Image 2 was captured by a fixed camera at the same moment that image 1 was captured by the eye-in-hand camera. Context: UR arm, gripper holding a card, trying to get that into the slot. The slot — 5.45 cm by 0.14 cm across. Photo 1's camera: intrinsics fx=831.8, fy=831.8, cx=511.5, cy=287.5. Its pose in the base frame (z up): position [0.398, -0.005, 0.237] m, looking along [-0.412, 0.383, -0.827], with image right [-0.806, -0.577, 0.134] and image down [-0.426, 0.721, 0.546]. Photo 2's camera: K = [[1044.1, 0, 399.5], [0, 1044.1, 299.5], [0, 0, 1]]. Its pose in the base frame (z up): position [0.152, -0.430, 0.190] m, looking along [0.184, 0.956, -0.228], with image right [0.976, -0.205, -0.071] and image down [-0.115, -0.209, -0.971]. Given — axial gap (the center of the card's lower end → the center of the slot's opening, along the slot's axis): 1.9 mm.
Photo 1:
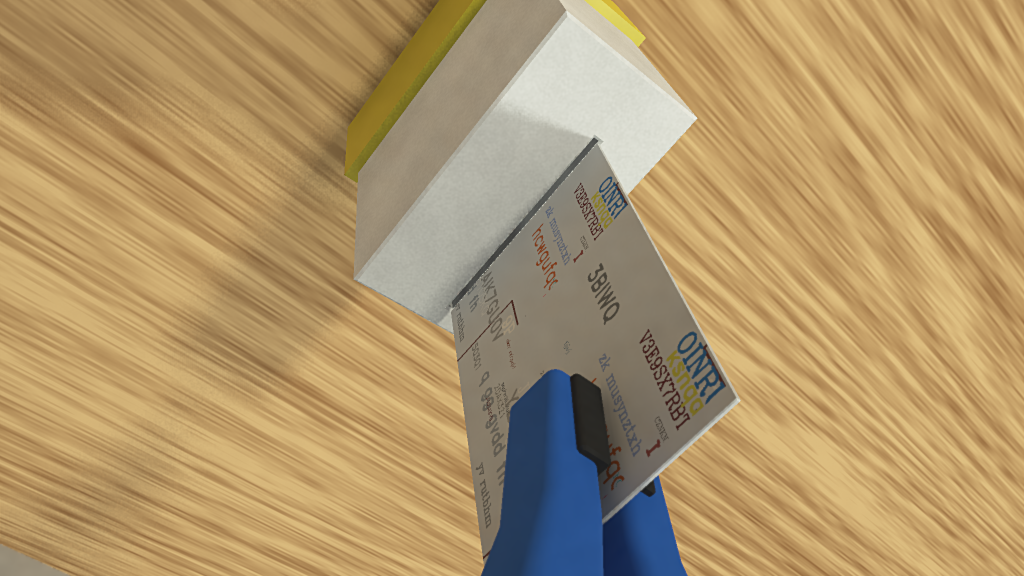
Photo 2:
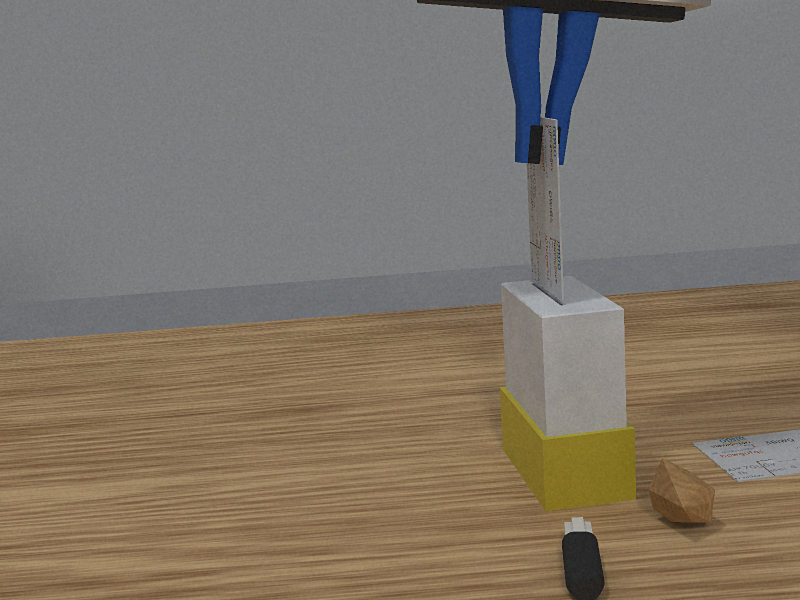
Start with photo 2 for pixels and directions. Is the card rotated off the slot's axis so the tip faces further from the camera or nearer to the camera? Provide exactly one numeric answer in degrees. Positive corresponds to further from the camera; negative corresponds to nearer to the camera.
0

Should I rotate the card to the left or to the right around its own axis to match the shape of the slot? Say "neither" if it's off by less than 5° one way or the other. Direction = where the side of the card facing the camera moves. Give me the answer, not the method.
neither

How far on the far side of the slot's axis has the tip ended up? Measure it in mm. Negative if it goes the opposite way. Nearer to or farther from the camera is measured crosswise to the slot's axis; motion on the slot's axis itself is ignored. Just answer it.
0
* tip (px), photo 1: (521, 232)
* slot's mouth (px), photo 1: (520, 228)
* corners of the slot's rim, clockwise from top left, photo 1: (591, 141), (596, 145), (455, 307), (450, 305)
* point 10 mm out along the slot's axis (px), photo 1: (526, 250)
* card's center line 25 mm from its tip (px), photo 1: (539, 291)
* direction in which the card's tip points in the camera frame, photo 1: [-0.13, -0.54, 0.83]
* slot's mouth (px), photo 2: (546, 292)
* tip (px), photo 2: (546, 289)
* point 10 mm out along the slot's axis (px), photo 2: (546, 273)
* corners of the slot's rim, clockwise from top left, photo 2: (531, 282), (534, 282), (564, 304), (561, 304)
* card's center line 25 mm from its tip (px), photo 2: (544, 240)
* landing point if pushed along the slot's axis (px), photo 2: (547, 293)
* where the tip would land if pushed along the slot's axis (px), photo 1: (520, 228)
